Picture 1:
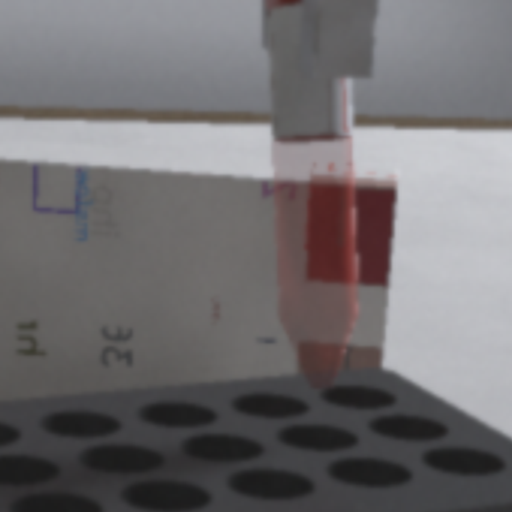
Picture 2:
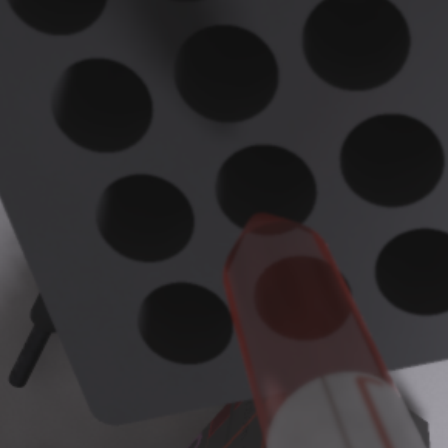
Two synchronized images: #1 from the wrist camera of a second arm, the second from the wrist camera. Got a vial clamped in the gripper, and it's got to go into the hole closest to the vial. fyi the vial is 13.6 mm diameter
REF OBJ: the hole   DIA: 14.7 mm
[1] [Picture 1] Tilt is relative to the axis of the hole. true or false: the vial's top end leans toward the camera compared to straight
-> false
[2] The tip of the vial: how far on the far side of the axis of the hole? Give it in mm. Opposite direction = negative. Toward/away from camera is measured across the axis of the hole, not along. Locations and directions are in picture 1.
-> 0
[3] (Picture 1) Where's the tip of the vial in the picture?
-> (320, 387)
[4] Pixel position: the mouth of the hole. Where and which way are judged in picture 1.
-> (317, 437)
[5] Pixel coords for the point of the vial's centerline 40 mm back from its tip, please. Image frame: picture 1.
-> (312, 151)
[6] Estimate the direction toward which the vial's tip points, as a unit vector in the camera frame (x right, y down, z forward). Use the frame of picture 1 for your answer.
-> [0.04, 0.99, 0.14]
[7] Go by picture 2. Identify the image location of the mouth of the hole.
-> (265, 190)
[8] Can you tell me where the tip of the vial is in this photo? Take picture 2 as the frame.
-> (260, 224)
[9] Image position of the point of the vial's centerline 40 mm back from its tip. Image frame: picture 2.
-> (333, 421)
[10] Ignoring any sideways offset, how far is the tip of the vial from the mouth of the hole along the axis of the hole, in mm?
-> 9 mm
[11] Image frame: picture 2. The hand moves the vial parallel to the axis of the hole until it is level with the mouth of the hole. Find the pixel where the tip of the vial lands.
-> (266, 190)
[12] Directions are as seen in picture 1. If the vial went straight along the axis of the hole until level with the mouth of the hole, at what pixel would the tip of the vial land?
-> (317, 437)
